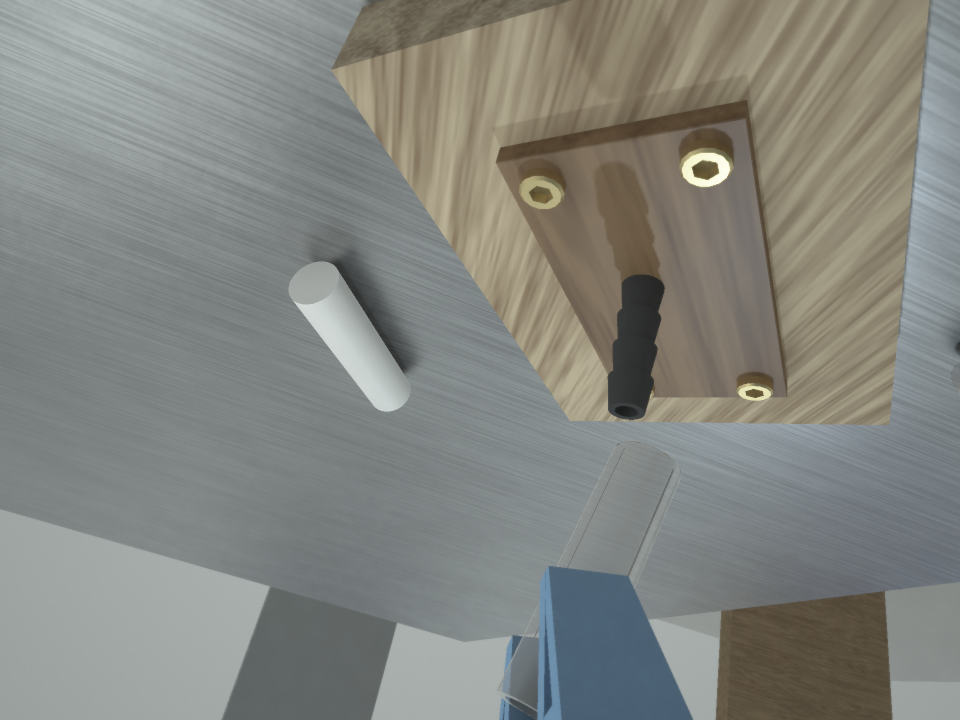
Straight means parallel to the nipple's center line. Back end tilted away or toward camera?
toward
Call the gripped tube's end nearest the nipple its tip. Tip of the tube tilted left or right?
Right
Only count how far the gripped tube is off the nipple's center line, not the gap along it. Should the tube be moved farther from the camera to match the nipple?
Yes
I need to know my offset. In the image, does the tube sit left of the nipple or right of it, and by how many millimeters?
Right of it, 4 mm
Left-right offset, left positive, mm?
-4 mm
